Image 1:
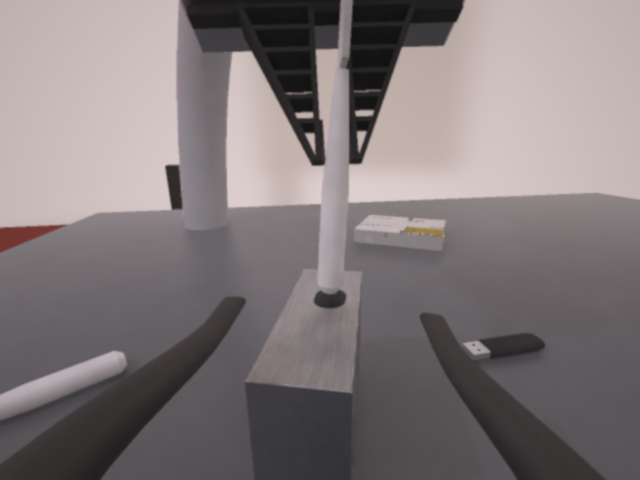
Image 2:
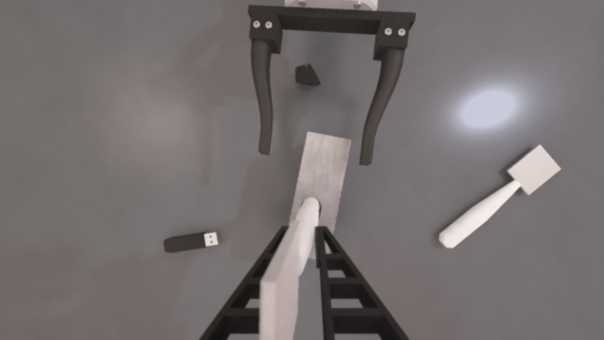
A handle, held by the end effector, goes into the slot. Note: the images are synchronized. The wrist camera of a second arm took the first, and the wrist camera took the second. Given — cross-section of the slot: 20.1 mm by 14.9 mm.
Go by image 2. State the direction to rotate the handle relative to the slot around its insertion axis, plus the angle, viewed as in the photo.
clockwise, 9°
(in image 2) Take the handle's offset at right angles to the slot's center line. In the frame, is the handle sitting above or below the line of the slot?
Above
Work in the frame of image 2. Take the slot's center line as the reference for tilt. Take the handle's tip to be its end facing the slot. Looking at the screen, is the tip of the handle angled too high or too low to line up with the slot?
Too high
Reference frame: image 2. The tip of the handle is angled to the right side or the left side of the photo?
It is angled to the right side.
